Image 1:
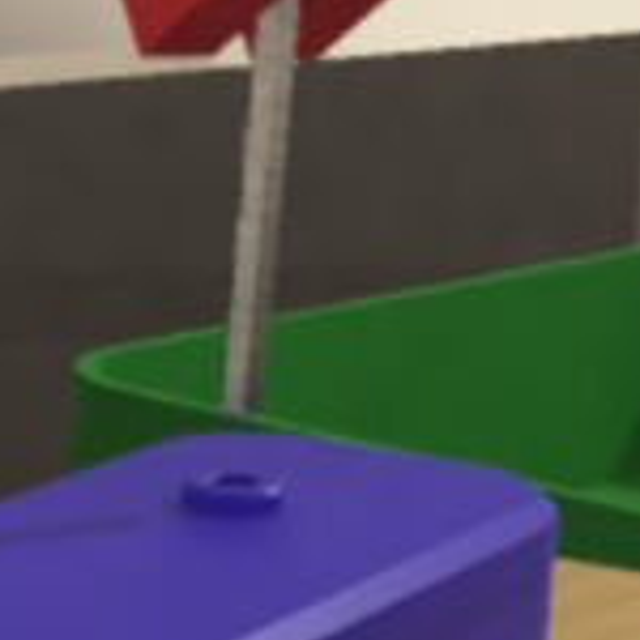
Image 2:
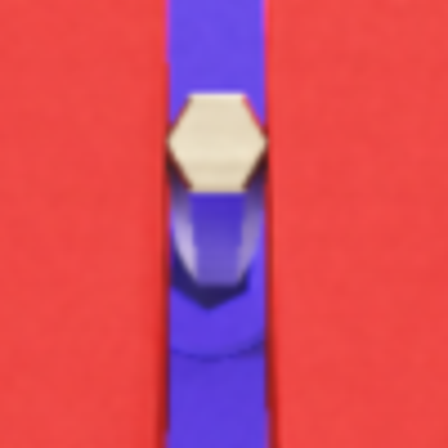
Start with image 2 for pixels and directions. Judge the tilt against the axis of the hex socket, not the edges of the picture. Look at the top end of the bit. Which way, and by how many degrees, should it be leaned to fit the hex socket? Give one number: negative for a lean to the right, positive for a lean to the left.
-2°

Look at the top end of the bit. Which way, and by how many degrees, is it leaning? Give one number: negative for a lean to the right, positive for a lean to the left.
+2°
